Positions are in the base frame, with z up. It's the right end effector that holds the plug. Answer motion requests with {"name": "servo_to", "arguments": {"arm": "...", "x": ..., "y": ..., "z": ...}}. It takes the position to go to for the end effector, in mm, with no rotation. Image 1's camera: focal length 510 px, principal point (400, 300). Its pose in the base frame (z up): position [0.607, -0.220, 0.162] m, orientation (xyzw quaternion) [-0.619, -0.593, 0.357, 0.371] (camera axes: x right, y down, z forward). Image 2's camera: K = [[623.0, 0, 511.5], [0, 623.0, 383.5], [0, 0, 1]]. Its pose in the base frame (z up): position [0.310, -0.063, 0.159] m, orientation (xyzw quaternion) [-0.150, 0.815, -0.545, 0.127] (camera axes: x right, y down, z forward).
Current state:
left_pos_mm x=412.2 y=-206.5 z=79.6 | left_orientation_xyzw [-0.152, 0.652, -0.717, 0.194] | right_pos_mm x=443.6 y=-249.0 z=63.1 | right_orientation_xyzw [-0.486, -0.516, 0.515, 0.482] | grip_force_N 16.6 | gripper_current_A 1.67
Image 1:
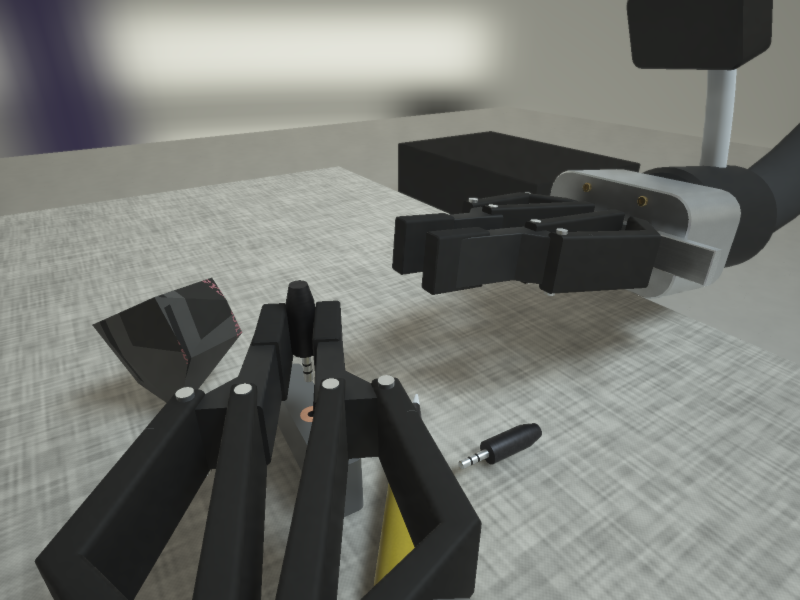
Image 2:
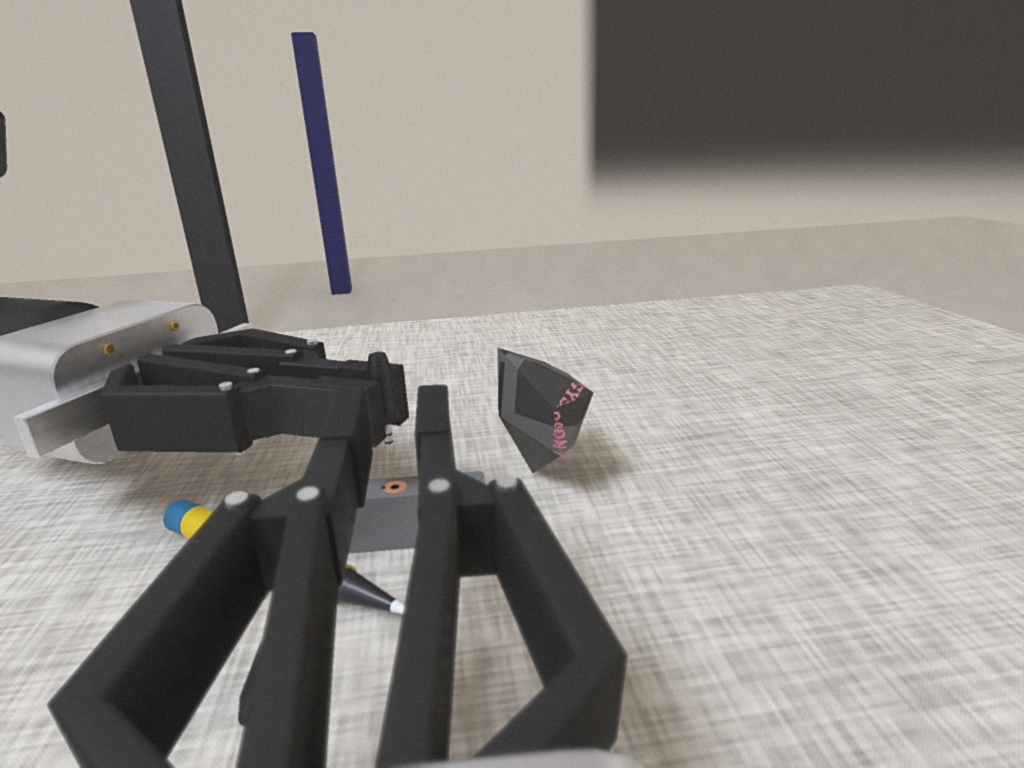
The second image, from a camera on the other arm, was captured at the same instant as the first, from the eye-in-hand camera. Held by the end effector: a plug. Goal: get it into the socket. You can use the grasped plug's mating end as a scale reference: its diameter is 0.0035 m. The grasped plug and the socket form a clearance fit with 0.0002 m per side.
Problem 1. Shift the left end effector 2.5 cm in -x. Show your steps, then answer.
Now at x=412.2 y=-206.5 z=79.6
Move by x=-25.0 y=0.0 z=0.0
x: 412.2 - 25.0 = 387.2
y: -206.5 + 0.0 = -206.5
z: 79.6 + 0.0 = 79.6
Answer: {"name": "servo_to", "arguments": {"arm": "left", "x": 387.2, "y": -206.5, "z": 79.6}}
